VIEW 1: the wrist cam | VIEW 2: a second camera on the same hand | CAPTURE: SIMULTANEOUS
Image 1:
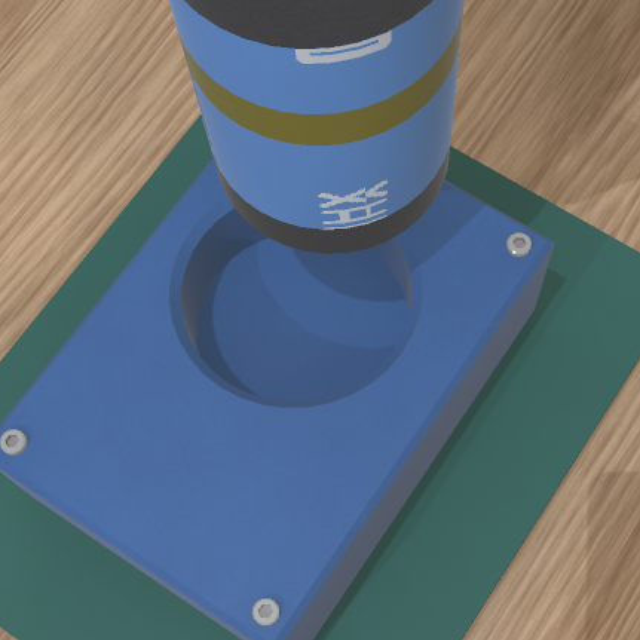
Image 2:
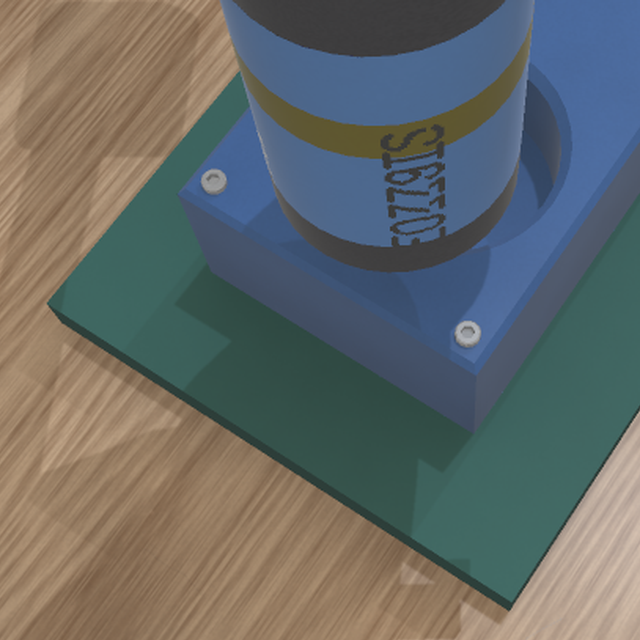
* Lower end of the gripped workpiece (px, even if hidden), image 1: [333, 154]
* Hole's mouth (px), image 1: [295, 288]
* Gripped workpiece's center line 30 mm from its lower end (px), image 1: [324, 51]
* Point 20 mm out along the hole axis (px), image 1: [286, 240]
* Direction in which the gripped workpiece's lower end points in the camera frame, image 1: [0.01, 0.30, 0.96]
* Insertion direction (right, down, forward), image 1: [0.01, 0.30, 0.96]
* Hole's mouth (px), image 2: [443, 141]
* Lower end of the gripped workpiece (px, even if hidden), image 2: [395, 166]
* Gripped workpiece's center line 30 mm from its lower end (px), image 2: [385, 58]
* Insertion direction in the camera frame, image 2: [0.01, 0.30, 0.96]
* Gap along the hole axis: 19.9 mm
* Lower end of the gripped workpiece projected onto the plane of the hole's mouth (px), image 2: [400, 223]
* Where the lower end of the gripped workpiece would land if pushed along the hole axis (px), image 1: [338, 207]

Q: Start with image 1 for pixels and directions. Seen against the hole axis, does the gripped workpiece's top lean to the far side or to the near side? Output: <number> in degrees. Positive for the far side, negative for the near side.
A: 0

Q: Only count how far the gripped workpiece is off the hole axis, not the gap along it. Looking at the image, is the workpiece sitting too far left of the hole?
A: No

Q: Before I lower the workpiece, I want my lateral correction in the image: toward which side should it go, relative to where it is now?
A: The left.

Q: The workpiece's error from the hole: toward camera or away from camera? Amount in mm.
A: Away from camera, 16.7 mm.

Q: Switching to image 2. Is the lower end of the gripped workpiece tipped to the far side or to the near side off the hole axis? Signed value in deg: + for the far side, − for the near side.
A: 0
